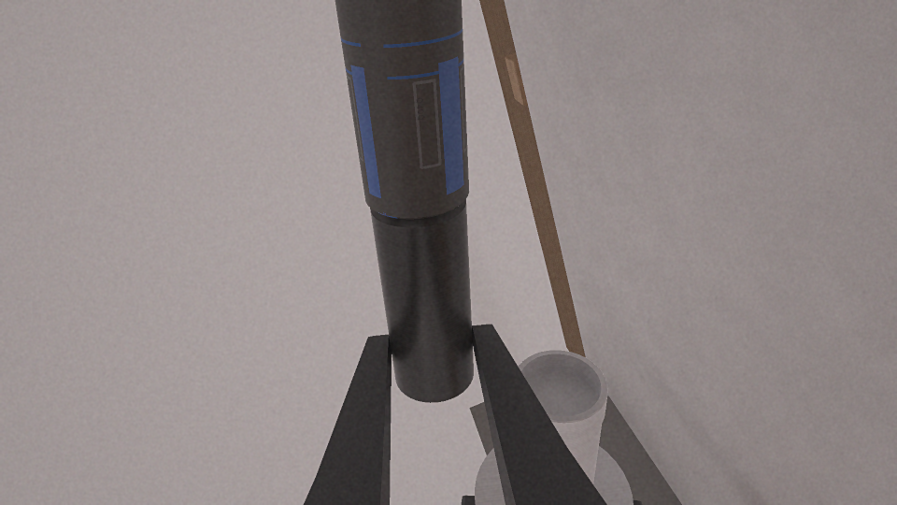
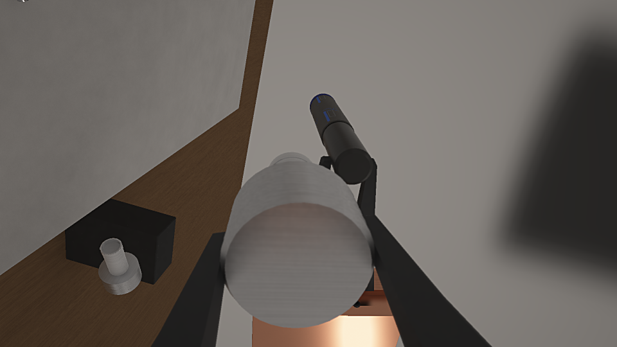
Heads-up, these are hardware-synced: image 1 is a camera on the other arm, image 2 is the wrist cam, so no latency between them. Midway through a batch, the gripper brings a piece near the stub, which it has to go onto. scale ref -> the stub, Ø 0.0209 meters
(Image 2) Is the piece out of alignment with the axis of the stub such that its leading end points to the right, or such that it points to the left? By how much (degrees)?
0°
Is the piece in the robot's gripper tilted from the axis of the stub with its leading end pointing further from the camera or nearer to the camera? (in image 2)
Further
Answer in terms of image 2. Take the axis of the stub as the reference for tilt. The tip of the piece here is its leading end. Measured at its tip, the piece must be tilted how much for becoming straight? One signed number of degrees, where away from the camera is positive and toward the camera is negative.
-3°
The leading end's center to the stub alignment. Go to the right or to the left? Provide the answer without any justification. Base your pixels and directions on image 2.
Right
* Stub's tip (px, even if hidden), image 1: x=435, y=378
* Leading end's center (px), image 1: x=559, y=383
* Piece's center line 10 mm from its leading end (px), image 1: x=557, y=408
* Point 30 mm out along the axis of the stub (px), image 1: x=442, y=451
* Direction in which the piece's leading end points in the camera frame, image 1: [-0.07, -0.81, -0.58]
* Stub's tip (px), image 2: x=354, y=168
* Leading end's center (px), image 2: x=291, y=175
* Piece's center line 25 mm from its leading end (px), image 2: x=293, y=194
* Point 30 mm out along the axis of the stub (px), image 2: x=367, y=193
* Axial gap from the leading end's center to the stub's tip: 2.3 mm
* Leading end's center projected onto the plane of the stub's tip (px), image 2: x=291, y=173
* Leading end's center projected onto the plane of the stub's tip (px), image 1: x=560, y=376
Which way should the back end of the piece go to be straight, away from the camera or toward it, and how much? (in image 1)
Toward the camera, 3 degrees.
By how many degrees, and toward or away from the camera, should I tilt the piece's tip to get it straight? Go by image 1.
3 degrees, away from the camera.
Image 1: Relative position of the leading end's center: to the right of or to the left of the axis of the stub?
Right
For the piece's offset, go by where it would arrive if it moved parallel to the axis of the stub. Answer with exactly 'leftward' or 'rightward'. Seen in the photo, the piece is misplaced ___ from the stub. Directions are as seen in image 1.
rightward
